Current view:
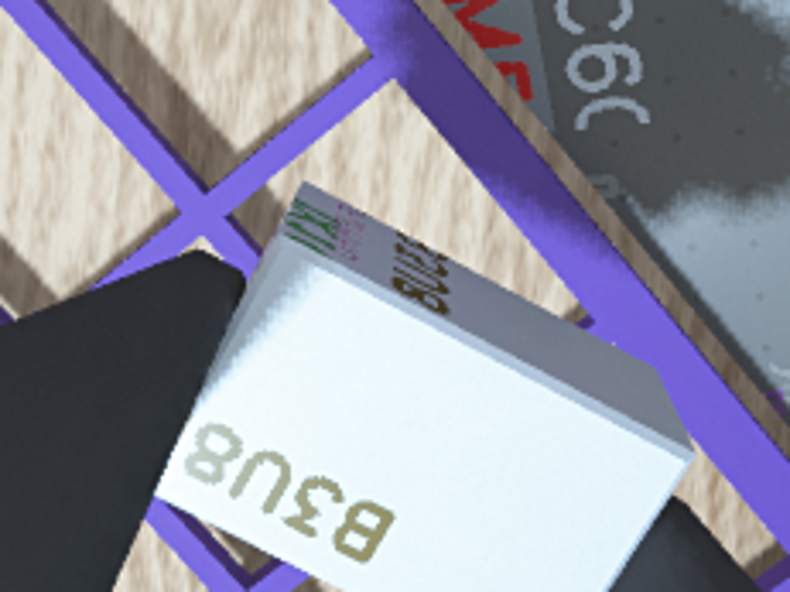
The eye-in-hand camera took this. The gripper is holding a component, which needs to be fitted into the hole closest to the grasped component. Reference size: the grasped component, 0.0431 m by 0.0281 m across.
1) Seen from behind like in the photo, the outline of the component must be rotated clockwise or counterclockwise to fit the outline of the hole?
clockwise

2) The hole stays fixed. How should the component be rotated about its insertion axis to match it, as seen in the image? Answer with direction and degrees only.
clockwise 22 degrees

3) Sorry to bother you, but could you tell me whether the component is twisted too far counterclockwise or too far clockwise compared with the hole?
Counterclockwise
